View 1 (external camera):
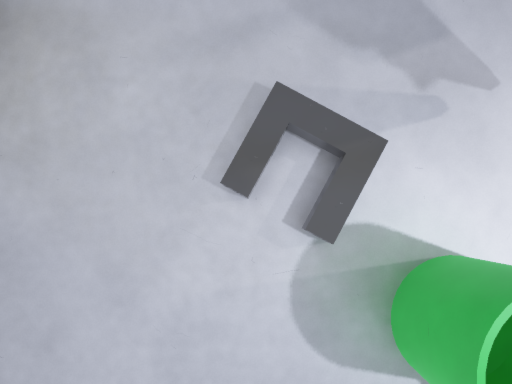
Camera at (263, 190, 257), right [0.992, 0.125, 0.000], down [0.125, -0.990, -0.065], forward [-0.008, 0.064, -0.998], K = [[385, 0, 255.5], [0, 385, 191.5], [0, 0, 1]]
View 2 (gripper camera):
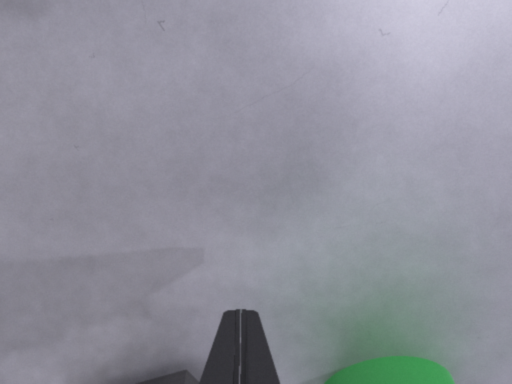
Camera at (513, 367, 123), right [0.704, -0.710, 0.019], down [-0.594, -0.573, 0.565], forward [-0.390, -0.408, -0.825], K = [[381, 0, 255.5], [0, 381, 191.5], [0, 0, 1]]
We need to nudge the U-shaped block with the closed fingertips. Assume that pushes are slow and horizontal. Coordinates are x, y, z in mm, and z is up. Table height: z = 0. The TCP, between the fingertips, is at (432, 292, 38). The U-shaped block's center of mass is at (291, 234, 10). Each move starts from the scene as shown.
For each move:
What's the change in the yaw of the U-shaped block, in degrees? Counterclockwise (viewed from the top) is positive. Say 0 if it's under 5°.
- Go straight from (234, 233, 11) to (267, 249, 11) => -14
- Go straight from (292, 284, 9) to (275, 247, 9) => 21
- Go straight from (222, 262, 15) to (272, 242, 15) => 0
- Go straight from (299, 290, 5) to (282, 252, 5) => 12
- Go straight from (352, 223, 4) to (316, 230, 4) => 0
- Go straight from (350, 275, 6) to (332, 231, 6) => -19
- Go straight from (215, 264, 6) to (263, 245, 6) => 0
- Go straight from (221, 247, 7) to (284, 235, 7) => 0
